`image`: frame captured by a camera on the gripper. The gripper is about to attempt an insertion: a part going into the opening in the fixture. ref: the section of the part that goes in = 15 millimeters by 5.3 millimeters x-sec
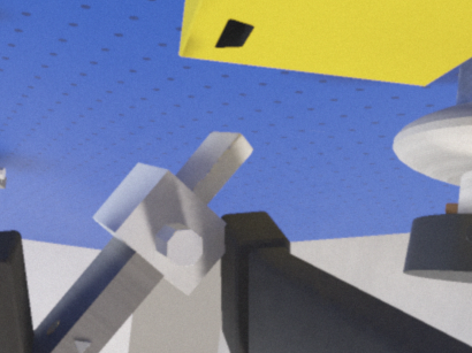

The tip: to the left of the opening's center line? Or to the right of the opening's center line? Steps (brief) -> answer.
Tip at [234, 140], opening at [234, 35]
Gap along the axis ≈ 19.9 mm
Pushed straight in, it lands at [245, 44]
Its miss has a component of 11.5 px to the right
Scale that way ≈ 5.08 px/mm
Offset = 11.5 / 5.08 = 2.3 mm
Final answer: right

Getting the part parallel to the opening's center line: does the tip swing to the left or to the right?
left

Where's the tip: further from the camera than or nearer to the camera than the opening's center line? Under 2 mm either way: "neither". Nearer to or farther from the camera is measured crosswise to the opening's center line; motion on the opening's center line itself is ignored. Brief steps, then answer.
Tip at [234, 140], opening at [234, 35]
Gap along the axis ≈ 19.9 mm
Pushed straight in, it lands at [245, 44]
Its miss has a component of 7.9 px further from the camera
Scale that way ≈ 1.95 px/mm
Offset = 7.9 / 1.95 = 4.1 mm
Final answer: further

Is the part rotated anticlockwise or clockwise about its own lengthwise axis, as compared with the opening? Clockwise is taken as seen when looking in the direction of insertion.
clockwise
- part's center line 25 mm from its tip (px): [154, 235]
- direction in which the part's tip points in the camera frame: [0.64, -0.76, -0.04]
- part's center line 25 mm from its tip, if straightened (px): [220, 263]
